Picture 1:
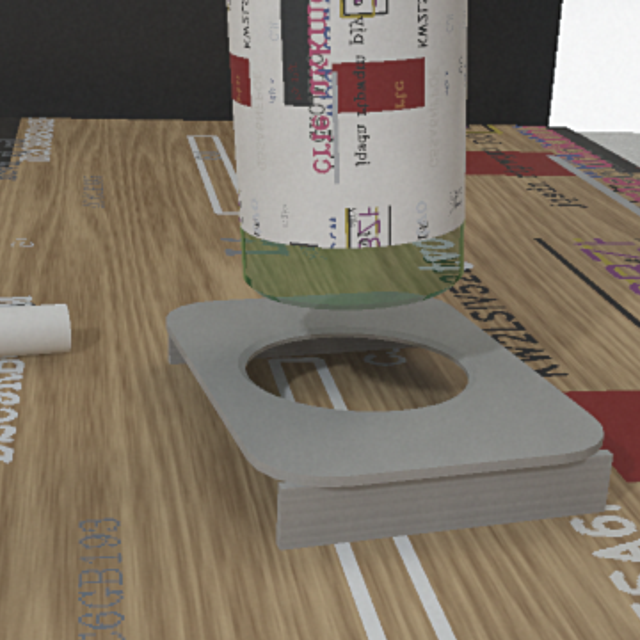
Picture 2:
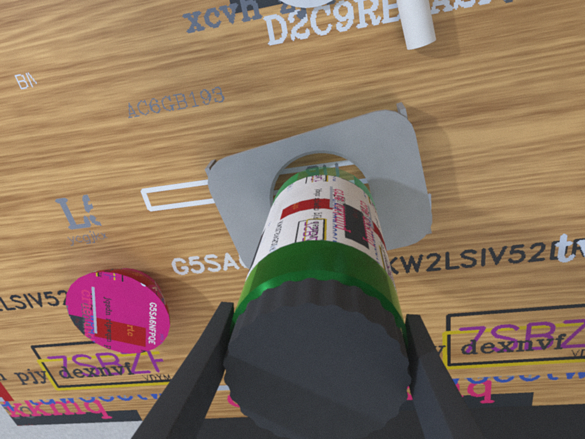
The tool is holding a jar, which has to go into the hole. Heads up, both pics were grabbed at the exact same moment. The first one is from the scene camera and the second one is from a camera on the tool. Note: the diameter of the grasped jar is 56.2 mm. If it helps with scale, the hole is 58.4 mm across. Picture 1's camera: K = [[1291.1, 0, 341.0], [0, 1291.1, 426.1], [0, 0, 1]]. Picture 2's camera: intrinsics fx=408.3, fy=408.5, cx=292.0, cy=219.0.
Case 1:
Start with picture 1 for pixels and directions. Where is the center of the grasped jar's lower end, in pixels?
x=353, y=278

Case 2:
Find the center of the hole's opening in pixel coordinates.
x=357, y=365

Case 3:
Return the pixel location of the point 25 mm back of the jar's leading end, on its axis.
x=351, y=180

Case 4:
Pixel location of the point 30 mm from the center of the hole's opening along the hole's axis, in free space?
x=363, y=254

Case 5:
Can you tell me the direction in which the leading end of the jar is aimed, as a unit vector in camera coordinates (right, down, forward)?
[0.03, 0.92, 0.39]

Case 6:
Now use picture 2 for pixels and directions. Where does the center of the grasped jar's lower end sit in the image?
x=323, y=215

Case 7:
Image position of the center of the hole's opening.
x=321, y=200

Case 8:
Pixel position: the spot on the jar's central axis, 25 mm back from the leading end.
x=322, y=236

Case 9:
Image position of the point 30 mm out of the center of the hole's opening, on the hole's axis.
x=319, y=225

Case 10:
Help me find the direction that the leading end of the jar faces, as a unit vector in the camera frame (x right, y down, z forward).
[0.09, -0.41, 0.91]

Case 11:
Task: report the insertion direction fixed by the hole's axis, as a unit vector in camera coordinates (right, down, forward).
[0.09, -0.48, 0.87]

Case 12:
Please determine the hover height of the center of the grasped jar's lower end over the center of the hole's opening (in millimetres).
23.1

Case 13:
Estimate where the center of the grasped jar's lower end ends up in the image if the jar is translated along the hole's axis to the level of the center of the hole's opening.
x=324, y=197

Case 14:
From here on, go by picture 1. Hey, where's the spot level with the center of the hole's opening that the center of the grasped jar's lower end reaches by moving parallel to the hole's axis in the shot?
x=348, y=362

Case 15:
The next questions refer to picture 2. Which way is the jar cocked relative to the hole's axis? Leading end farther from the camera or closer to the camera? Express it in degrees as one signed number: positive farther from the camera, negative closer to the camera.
4

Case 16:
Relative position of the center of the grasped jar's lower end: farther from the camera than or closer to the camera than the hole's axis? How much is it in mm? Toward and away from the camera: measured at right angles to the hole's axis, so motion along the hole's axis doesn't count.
2.3 mm closer

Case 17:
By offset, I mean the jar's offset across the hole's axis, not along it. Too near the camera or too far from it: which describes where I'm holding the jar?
Too near the camera.

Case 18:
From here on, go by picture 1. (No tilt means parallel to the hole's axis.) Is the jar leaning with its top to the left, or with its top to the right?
Top to the left

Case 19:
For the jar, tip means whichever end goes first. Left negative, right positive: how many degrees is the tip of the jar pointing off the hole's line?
4°
